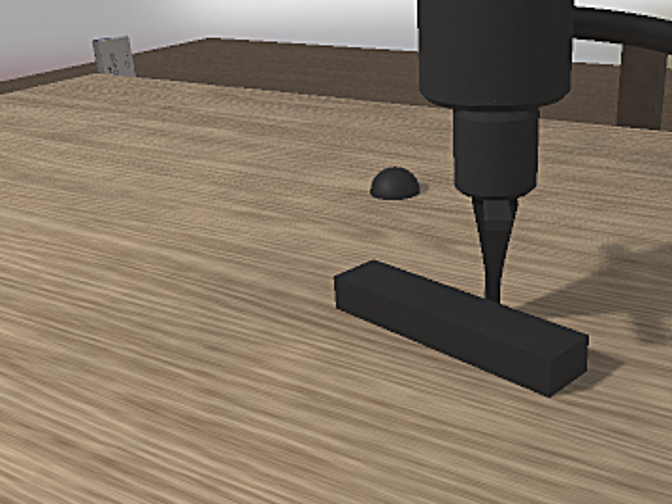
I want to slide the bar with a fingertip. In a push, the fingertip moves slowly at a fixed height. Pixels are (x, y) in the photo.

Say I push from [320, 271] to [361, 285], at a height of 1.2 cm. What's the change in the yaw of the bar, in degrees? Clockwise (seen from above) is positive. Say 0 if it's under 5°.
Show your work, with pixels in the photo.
In the photo, it goes mostly right.
The center of mass is at [451, 320].
The push's line passes through the center of mass.
Pushing right, through the center of mass, slides it with almost no turn.
Answer: 0
